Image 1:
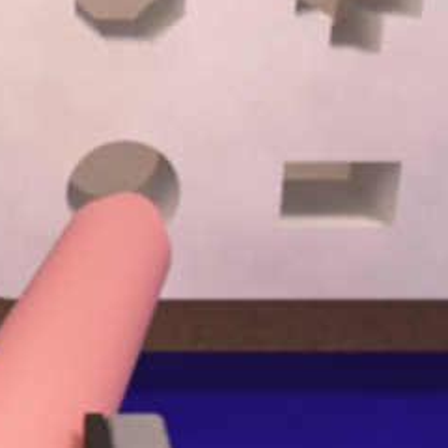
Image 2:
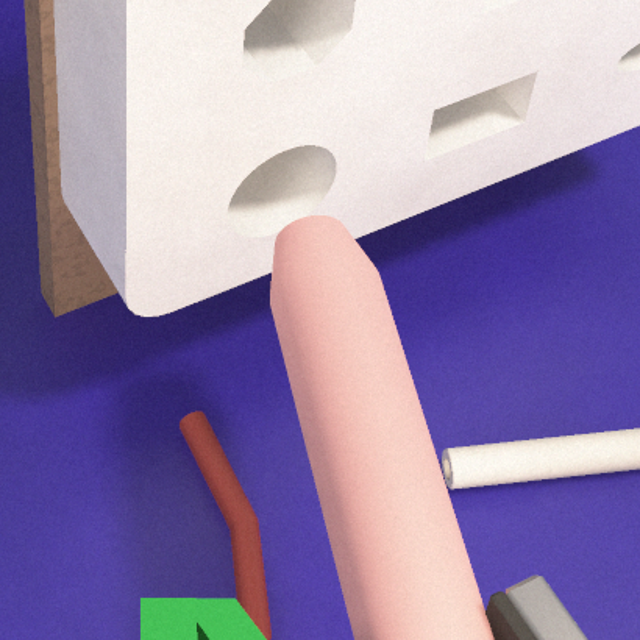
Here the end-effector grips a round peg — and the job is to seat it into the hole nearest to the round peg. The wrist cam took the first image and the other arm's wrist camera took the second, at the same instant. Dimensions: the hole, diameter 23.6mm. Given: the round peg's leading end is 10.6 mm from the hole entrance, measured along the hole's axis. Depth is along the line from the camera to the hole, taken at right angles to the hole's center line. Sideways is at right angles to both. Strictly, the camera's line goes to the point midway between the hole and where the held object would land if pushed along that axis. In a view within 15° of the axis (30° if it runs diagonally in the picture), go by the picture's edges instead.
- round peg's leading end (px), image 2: (310, 239)
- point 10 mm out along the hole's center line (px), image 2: (309, 229)
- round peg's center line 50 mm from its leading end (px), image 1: (66, 351)

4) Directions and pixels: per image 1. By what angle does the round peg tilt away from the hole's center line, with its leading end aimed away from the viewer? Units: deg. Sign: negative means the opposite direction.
6

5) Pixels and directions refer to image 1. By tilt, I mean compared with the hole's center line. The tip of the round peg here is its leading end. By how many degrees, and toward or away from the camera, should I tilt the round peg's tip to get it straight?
6 degrees, toward the camera.

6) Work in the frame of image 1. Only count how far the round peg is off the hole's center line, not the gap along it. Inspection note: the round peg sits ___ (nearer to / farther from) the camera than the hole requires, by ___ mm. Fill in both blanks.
Farther from, 2.1 mm
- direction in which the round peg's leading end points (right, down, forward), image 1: [0.31, -0.26, 0.91]
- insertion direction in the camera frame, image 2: [-0.44, -0.64, 0.63]
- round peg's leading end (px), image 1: (129, 224)
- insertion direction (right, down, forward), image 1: [0.00, -0.28, 0.96]
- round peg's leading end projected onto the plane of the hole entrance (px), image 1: (123, 204)

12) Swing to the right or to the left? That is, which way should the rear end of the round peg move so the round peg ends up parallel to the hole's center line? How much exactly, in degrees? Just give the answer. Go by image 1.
right, 17 deg

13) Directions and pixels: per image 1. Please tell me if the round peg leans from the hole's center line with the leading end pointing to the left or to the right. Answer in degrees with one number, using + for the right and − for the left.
17
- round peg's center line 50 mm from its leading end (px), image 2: (376, 473)
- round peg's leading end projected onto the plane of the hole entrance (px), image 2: (281, 199)
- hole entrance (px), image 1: (123, 194)
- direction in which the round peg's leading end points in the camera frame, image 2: [-0.15, -0.70, 0.70]
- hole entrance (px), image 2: (282, 192)

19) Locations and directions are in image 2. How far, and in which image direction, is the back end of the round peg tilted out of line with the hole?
16° to the left

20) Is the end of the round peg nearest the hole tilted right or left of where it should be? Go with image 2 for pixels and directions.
right

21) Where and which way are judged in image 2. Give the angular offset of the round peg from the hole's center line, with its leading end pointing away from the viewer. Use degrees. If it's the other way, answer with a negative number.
8

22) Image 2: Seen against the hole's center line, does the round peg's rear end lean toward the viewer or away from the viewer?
toward
